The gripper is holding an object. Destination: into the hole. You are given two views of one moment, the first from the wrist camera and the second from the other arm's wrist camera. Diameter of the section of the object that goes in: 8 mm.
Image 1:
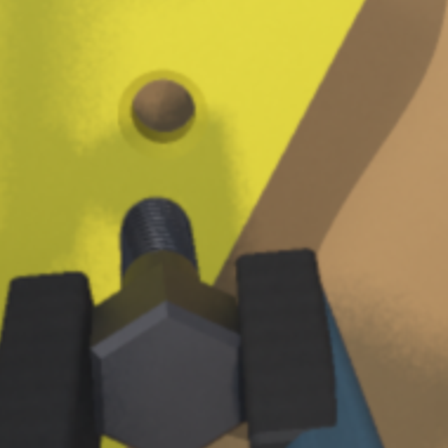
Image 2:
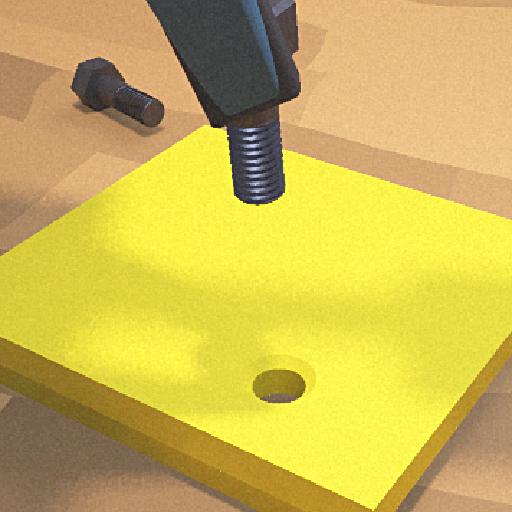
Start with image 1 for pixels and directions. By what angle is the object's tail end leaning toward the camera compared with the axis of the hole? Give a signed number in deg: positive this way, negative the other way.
-3

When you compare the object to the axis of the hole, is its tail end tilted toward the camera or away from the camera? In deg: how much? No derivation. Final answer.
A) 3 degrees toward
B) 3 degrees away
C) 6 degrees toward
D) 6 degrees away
B

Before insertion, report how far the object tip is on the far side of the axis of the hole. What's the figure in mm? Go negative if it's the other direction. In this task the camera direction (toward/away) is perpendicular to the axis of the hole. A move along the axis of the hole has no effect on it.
2.5

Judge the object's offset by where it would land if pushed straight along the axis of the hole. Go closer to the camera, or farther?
Closer.

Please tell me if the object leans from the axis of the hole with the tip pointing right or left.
Left
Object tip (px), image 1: (155, 229)
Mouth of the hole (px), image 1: (162, 114)
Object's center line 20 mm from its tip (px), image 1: (164, 325)
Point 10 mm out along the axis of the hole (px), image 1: (160, 134)
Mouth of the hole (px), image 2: (279, 378)
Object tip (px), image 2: (259, 191)
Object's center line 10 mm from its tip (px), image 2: (253, 133)
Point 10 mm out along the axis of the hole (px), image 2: (278, 333)
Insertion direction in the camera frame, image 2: [-0.01, 0.77, 0.64]
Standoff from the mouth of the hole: 37.3 mm
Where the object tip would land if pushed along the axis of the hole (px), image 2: (264, 379)
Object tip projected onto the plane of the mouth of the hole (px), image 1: (166, 132)
